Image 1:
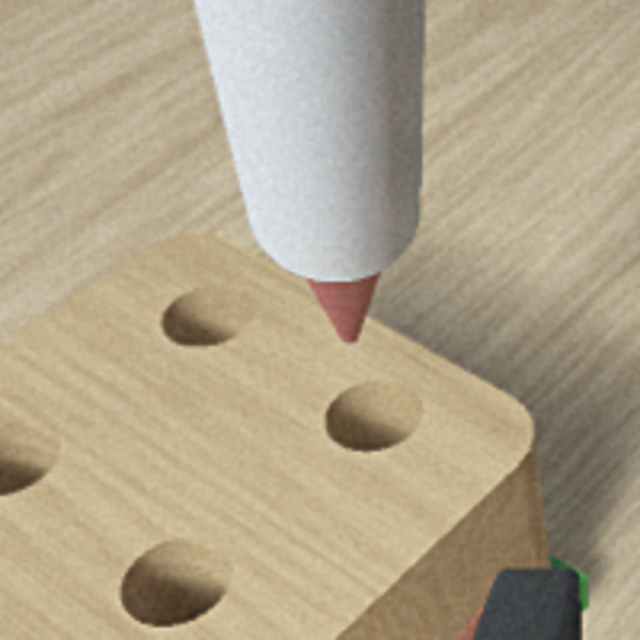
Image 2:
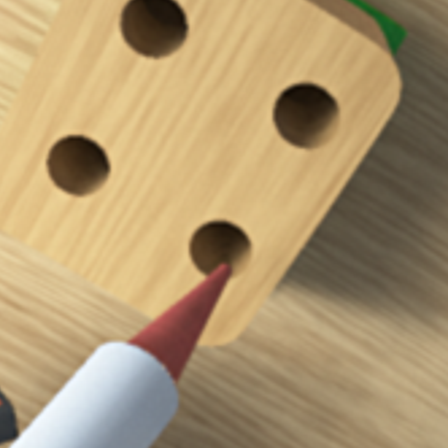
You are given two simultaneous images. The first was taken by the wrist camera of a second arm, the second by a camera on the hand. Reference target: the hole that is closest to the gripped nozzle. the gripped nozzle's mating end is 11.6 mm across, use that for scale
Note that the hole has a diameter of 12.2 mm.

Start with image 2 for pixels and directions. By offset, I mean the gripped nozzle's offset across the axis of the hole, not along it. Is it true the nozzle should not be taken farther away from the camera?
No
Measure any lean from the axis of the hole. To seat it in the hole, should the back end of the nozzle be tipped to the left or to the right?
right
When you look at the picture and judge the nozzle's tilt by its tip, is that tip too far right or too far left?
The tip is too far right.
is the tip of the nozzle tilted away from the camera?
no
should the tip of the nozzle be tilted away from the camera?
yes
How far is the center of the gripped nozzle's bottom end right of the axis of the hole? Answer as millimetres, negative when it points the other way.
1.8
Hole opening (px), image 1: (374, 415)
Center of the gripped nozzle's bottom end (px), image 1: (349, 334)
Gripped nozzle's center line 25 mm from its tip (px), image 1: (339, 240)
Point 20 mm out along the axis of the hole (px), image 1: (342, 294)
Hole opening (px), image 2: (220, 250)
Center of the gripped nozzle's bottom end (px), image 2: (227, 269)
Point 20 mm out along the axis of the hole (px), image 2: (211, 295)
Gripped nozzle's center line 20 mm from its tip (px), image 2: (173, 336)
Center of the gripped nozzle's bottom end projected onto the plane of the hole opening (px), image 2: (231, 244)
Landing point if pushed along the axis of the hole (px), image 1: (367, 402)
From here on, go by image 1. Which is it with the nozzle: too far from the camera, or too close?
Too far from the camera, 2.4 mm.
